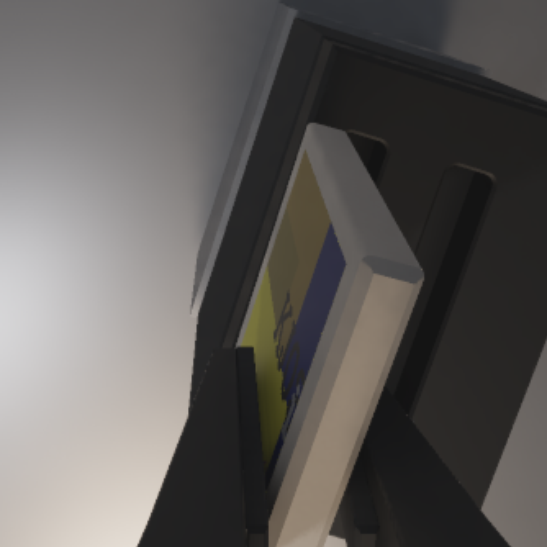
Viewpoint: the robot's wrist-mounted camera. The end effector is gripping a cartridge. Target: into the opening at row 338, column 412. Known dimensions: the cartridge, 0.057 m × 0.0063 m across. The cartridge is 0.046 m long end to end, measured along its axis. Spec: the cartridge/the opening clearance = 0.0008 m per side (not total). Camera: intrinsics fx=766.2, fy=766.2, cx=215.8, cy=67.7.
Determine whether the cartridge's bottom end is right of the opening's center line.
no
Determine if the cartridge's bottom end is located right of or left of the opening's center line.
left
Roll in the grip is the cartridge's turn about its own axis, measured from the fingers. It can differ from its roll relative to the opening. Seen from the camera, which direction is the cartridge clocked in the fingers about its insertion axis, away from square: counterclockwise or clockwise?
clockwise
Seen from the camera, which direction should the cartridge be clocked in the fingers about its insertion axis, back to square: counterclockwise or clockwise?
counterclockwise
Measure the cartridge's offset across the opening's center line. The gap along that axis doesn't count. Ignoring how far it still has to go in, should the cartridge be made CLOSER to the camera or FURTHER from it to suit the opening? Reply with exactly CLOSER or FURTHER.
FURTHER
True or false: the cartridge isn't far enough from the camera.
True
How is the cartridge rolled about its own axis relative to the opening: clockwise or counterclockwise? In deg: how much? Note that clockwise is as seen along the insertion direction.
counterclockwise, 1°
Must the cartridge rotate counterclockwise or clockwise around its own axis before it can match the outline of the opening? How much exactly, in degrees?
clockwise, 1°
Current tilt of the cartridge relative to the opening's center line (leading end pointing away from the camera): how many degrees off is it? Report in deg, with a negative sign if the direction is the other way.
-6
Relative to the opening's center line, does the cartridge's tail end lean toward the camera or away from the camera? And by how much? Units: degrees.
away, 6°
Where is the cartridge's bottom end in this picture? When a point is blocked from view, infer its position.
(272, 290)
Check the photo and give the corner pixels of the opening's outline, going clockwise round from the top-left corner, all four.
(449, 163), (496, 178), (377, 503), (332, 490)
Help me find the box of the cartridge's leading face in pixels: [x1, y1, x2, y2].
[212, 127, 338, 439]
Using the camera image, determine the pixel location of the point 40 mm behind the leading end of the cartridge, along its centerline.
(299, 476)
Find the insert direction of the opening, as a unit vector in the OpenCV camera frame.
[0.02, -0.12, 0.99]
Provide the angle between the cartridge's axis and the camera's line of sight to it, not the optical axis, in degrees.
29°
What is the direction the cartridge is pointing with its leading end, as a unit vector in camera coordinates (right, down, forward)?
[0.00, -0.21, 0.98]
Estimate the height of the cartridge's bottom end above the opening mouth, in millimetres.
3 mm
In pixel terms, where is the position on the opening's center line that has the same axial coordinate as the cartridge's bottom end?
(416, 346)
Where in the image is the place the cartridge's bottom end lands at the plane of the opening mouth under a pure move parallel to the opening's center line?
(271, 284)
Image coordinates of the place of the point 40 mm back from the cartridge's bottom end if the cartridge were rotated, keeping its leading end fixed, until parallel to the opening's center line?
(292, 443)
